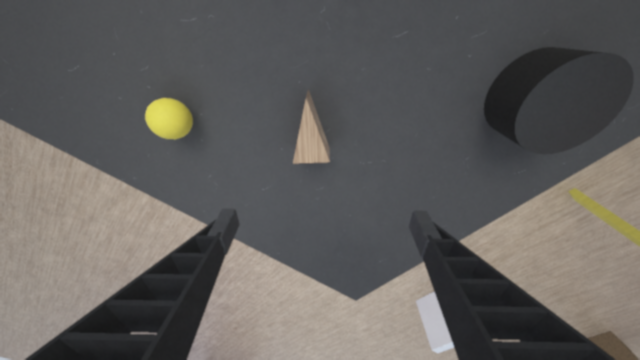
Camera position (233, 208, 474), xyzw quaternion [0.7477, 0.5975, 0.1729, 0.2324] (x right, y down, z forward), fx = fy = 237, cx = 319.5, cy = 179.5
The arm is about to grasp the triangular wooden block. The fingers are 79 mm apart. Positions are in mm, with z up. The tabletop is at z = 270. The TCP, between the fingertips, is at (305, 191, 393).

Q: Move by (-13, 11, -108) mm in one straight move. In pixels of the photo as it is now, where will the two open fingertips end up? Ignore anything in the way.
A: (285, 110) and (383, 111)

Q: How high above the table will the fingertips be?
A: 15 mm

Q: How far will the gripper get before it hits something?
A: All the way

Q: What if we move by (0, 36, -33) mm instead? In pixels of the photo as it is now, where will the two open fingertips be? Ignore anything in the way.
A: (315, 166) and (458, 167)

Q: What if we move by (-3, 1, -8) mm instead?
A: (241, 201) and (406, 202)

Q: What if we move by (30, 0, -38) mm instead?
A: (274, 210) and (394, 211)

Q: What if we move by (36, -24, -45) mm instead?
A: (246, 216) and (357, 217)

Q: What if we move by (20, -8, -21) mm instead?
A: (250, 218) and (385, 220)

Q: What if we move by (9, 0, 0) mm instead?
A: (246, 230) and (410, 232)

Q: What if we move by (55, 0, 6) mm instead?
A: (275, 295) and (415, 297)

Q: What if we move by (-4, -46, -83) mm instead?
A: (213, 148) and (316, 149)
